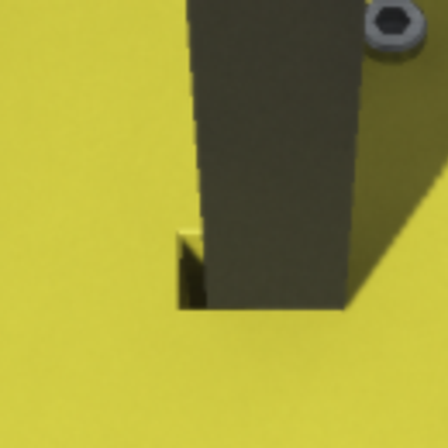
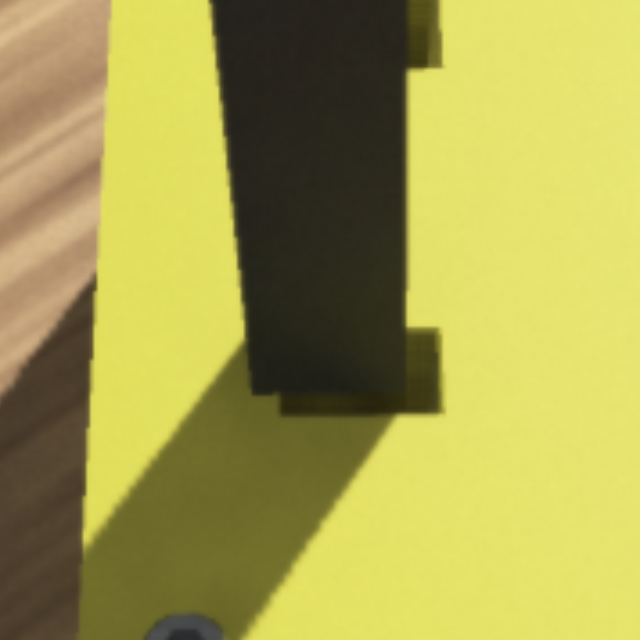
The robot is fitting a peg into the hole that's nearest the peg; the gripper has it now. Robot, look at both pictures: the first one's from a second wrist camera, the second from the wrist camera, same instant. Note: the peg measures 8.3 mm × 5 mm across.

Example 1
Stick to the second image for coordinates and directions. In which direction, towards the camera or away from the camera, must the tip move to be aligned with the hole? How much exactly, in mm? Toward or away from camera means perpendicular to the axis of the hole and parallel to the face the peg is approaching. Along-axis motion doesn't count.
1 mm towards
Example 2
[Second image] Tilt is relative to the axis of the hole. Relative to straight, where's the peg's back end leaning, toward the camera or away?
It's leaning away from the camera.
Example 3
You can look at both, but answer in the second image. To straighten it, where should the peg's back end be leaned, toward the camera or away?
It should be leaned toward the camera.
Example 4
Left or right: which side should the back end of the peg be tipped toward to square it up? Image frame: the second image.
Right
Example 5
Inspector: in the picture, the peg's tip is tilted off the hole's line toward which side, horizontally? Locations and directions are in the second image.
Right
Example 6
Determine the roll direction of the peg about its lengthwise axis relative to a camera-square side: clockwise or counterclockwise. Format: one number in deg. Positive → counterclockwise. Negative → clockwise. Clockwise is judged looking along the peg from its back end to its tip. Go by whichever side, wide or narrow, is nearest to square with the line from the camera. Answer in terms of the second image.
-2
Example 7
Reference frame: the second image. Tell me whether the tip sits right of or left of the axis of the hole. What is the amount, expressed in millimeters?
2 mm left
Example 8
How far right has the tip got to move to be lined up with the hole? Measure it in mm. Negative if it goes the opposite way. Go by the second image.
2
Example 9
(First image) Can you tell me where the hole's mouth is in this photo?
x=250, y=269
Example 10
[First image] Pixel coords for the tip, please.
x=276, y=272
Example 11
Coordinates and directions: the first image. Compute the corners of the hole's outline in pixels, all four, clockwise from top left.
x=180, y=232, x=321, y=231, x=322, y=306, x=178, y=307
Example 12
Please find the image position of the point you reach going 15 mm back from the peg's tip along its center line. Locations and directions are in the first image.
x=276, y=121
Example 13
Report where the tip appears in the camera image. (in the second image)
x=329, y=357
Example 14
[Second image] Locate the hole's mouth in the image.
x=358, y=371
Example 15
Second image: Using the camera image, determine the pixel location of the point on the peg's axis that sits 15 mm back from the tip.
x=318, y=151
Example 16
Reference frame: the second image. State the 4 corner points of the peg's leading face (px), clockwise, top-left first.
x=253, y=323, x=405, y=320, x=407, y=391, x=251, y=395
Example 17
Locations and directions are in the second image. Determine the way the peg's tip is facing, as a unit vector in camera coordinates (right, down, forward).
[0.04, 0.53, 0.85]
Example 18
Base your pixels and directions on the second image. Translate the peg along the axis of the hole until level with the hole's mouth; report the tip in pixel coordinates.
x=329, y=362
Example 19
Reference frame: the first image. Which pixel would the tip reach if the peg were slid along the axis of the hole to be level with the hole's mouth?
x=276, y=277
